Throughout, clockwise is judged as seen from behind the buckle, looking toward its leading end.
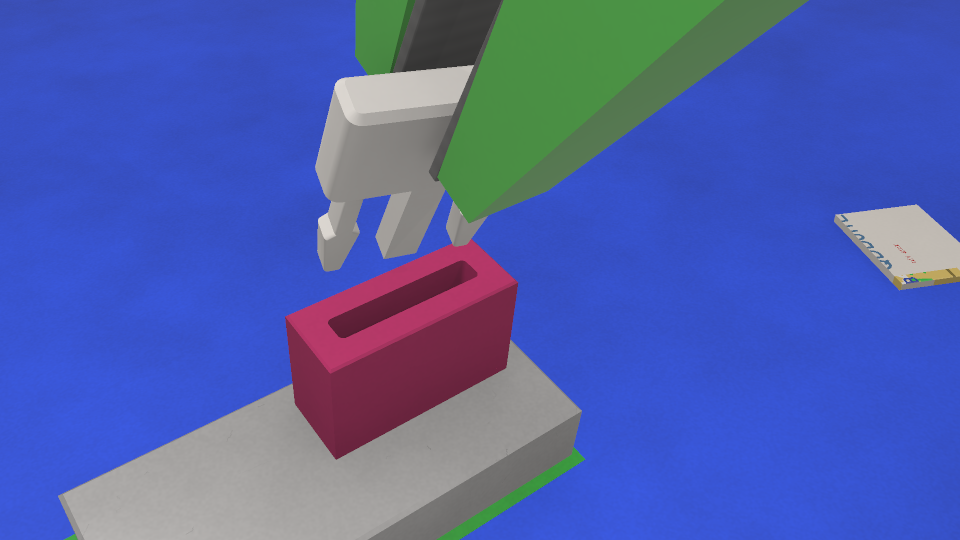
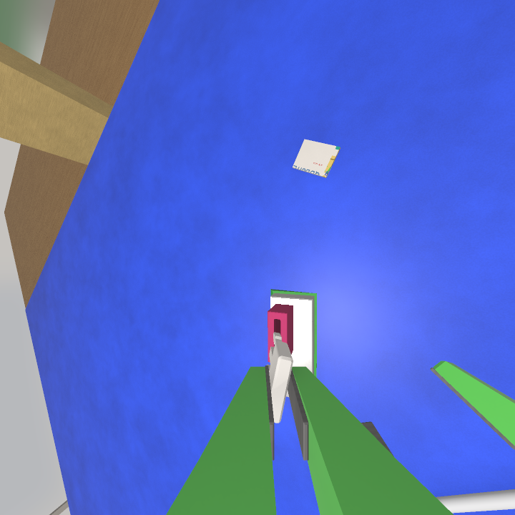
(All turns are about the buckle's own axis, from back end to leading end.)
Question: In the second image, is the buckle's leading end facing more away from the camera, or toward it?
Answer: Away
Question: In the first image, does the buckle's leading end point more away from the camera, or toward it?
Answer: Away
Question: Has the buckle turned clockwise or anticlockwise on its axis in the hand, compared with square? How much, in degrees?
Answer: Clockwise, 12 degrees
